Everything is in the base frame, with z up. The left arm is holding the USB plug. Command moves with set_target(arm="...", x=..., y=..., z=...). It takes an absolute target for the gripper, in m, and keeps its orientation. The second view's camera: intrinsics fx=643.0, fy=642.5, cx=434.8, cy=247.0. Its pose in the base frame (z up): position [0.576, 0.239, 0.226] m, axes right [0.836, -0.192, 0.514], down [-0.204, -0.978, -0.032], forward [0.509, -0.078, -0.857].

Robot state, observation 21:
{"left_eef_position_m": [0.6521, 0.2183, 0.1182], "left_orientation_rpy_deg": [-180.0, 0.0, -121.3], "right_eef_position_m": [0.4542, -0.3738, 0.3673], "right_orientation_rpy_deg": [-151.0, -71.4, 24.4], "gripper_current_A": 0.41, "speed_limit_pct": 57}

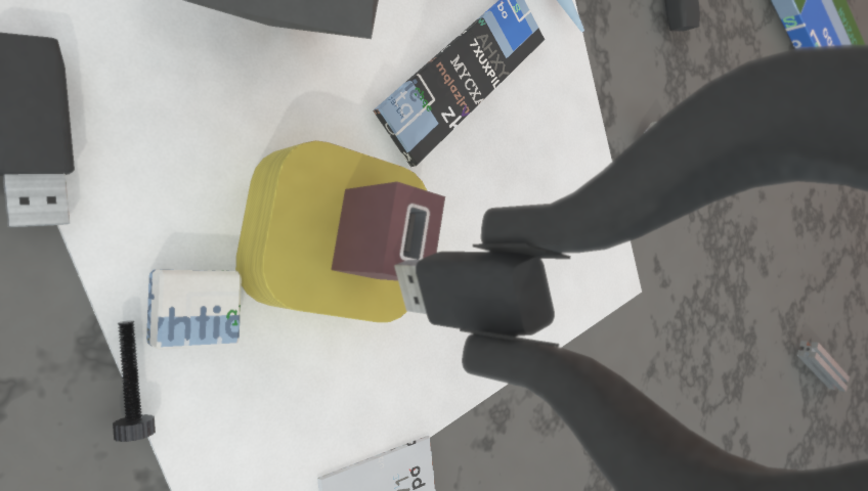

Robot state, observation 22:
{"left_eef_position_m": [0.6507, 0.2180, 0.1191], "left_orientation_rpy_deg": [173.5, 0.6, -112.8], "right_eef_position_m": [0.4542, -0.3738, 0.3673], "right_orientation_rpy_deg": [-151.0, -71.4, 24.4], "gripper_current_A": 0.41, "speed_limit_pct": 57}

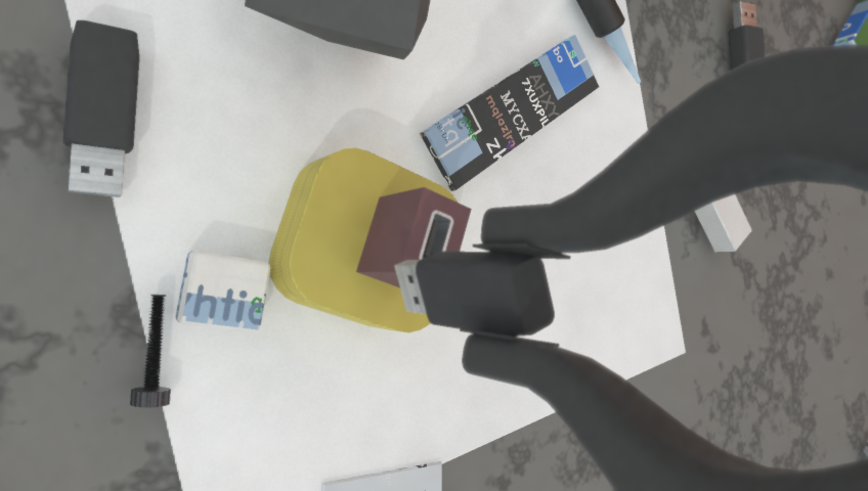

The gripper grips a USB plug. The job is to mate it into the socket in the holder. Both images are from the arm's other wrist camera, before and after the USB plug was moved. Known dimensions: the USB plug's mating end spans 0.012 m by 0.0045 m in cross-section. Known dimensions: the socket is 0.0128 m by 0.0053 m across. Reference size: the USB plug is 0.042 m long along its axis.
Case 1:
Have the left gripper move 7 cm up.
set_target(arm="left", x=0.6507, y=0.2180, z=0.1891)
